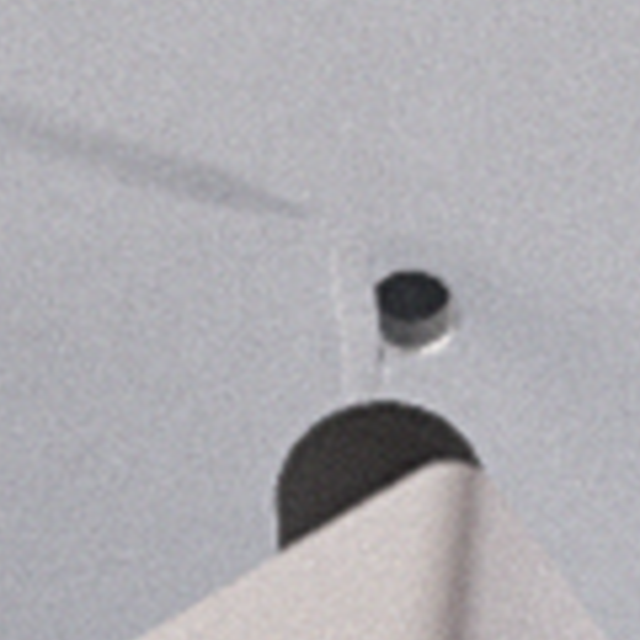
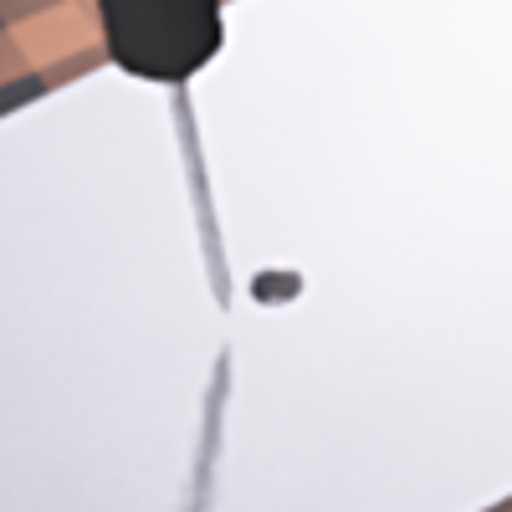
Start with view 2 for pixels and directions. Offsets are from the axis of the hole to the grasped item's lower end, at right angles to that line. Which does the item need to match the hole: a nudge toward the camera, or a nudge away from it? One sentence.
It needs a nudge away from the camera.
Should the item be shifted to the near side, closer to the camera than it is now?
No
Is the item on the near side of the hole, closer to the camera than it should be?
Yes
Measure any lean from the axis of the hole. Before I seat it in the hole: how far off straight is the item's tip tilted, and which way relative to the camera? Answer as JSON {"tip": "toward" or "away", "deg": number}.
{"tip": "toward", "deg": 4}
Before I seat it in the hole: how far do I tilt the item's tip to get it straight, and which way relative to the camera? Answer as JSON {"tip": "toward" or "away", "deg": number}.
{"tip": "away", "deg": 4}
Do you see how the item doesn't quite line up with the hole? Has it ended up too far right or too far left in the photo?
It's ended up too far left.
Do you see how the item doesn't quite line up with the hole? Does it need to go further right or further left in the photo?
It needs to go further right.
